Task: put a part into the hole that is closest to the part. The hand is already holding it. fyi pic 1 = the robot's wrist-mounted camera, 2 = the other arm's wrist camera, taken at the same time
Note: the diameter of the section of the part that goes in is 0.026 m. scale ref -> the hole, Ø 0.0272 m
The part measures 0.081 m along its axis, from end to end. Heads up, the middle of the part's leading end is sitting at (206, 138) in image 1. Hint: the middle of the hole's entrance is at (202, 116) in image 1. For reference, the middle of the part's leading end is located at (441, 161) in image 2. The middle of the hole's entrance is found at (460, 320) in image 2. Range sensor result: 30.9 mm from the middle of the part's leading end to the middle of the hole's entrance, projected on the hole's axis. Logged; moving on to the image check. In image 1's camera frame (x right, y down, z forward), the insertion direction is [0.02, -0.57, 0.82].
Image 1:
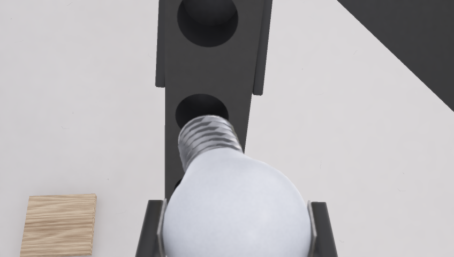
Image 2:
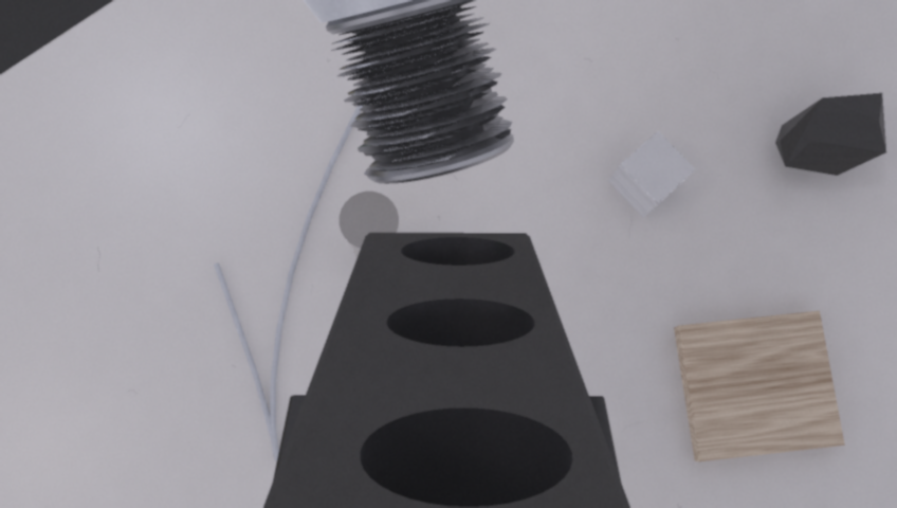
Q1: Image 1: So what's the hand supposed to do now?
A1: Tilt the part's rear end 14° to the left and 3° further from the camera, pivoting on its leading end. Shift the part 3.1 mm to the left and 9.4 mm further from the camera. Then guide it straight in.
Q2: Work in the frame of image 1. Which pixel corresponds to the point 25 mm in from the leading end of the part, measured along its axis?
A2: (217, 173)
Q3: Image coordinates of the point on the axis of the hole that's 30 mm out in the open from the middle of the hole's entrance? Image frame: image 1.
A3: (197, 153)
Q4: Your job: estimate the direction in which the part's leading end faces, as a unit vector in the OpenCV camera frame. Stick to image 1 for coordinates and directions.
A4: [-0.22, -0.55, 0.81]
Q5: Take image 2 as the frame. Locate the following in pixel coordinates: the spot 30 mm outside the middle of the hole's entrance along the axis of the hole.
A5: (461, 158)
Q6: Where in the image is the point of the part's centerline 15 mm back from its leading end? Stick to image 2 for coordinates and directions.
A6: (418, 71)
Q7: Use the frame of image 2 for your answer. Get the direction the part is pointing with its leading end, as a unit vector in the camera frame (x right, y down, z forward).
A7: [0.24, 0.93, 0.29]
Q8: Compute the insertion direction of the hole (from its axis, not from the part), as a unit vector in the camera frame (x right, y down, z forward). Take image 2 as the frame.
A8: [0.00, 0.97, 0.26]
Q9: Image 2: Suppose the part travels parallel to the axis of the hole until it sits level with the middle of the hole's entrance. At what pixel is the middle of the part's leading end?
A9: (441, 337)
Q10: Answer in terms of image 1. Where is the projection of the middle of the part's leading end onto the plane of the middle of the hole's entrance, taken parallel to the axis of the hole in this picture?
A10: (209, 101)
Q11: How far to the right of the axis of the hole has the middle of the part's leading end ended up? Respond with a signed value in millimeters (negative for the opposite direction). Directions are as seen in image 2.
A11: -3.5
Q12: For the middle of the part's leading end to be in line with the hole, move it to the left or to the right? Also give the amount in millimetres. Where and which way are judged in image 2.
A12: 3.5 mm right
